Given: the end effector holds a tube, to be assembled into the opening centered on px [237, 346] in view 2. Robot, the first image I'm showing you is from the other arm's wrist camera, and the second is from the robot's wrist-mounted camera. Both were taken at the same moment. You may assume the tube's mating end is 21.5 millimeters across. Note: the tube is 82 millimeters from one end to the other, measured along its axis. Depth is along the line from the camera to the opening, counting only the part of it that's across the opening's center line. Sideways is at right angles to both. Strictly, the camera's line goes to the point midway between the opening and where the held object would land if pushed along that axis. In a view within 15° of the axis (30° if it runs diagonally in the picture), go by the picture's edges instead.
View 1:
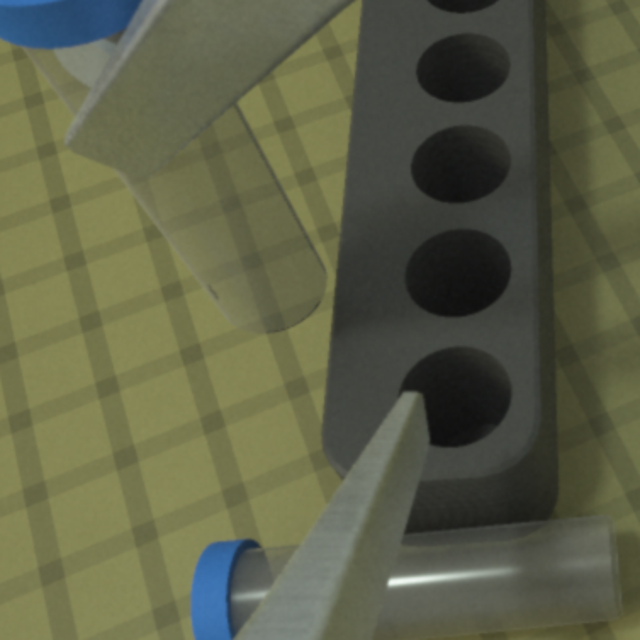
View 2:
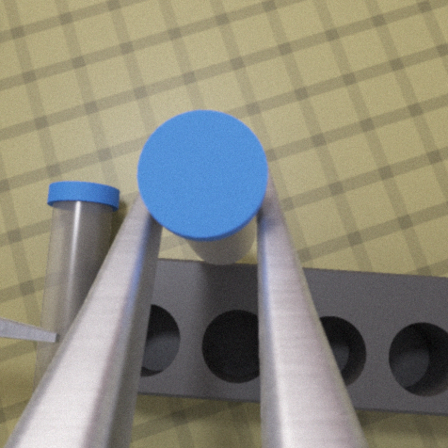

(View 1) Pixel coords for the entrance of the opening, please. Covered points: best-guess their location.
[458, 272]
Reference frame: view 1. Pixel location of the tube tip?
[274, 289]
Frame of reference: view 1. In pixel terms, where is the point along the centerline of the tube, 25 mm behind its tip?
[225, 211]
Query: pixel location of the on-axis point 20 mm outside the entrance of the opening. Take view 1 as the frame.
[438, 212]
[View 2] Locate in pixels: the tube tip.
[221, 231]
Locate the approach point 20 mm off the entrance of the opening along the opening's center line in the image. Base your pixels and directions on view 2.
[236, 347]
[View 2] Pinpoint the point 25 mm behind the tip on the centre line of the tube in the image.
[217, 218]
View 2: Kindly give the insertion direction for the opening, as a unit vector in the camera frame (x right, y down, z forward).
[0.00, 0.25, 0.97]
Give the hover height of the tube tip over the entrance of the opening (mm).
8.5
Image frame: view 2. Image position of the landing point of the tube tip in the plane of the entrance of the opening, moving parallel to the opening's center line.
[222, 235]
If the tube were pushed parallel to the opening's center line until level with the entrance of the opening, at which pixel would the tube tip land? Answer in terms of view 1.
[289, 312]
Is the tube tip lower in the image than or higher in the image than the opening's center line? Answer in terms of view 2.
Higher
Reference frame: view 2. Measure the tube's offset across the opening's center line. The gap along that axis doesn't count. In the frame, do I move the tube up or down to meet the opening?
down
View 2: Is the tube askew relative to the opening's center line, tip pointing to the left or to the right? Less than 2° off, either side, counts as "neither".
neither
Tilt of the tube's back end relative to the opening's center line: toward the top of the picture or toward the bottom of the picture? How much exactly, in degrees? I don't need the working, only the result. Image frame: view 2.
0.3° down
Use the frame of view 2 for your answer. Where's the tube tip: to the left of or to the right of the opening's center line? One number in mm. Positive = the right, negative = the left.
-5.0
